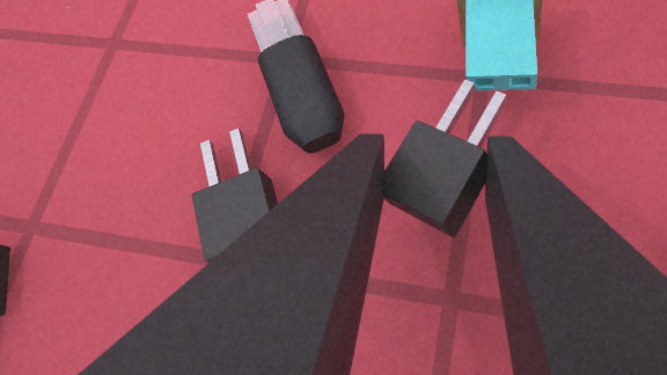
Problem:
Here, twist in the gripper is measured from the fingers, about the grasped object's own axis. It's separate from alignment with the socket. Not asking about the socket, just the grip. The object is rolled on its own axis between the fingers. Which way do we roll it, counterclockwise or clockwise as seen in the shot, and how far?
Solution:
Clockwise, 20°
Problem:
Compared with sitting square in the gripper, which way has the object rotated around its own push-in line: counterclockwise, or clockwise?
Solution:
It has rotated counterclockwise, by 20 degrees.
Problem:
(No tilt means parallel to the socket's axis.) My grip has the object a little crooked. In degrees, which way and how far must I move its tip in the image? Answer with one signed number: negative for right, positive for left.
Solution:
29°
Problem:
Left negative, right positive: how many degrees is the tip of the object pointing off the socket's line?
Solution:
29°
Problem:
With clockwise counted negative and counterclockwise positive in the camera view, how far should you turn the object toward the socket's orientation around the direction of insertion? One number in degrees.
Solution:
-12°
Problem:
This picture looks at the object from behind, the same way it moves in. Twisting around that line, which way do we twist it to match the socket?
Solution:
Clockwise.
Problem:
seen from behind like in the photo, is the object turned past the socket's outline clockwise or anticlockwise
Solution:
anticlockwise
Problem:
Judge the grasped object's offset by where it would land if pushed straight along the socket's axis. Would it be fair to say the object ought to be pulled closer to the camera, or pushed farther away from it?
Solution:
pushed
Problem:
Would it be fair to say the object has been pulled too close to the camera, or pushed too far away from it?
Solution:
pulled
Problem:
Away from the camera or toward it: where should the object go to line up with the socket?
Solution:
Away from it
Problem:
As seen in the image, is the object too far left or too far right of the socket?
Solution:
Too far left
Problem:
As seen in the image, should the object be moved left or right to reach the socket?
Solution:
Right
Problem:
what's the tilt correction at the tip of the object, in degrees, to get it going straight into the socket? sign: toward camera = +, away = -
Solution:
-2°
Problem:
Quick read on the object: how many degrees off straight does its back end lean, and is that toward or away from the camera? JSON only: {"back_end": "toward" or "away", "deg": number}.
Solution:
{"back_end": "away", "deg": 2}
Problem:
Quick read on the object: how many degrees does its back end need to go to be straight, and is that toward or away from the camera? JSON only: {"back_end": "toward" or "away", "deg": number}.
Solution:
{"back_end": "toward", "deg": 2}
